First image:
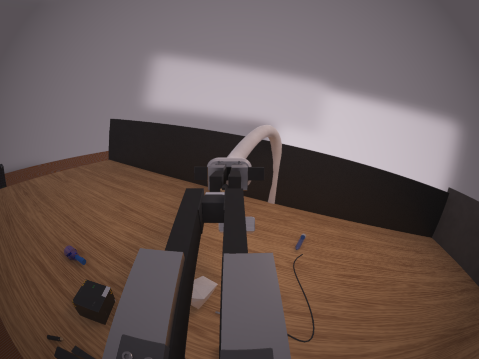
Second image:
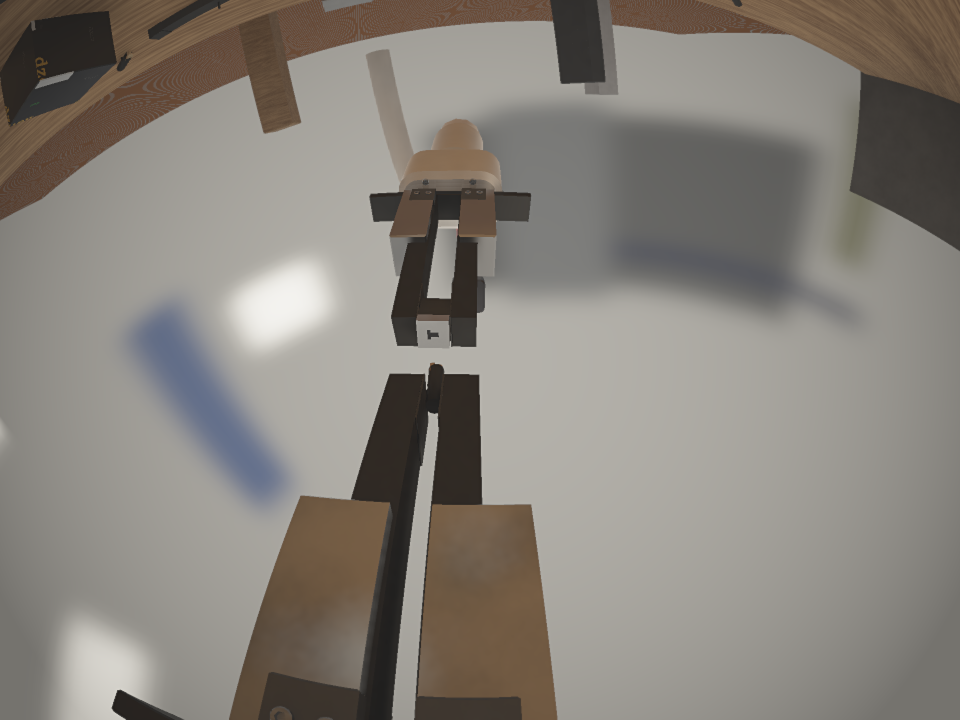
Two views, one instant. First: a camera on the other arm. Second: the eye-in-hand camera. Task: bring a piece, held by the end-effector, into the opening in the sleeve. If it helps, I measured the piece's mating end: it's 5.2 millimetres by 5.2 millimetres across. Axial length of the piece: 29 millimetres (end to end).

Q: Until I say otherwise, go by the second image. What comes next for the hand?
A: Swing the piece's back end 2 degrees left and 6 degrees to the far side, pivoting on its tip. Shift the piece 4.0 mm left and 1.0 mm to the far side. Then push it straight in.
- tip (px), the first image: (222, 192)
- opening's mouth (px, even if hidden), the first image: (216, 201)
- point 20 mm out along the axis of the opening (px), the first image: (217, 193)
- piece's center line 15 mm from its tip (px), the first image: (224, 189)
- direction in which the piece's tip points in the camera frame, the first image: [-0.02, 0.14, -0.99]
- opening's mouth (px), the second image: (432, 334)
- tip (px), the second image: (436, 365)
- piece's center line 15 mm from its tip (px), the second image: (435, 385)
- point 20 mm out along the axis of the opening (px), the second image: (428, 358)
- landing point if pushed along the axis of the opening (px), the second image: (441, 334)
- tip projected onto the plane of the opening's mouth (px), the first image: (221, 201)

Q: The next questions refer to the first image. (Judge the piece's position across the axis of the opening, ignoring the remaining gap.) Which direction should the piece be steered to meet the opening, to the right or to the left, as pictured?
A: It should be steered to the left.

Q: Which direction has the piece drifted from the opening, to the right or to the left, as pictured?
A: It has drifted to the right.

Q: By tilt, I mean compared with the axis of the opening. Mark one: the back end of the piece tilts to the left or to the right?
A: right

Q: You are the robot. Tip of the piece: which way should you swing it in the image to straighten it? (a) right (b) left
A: a
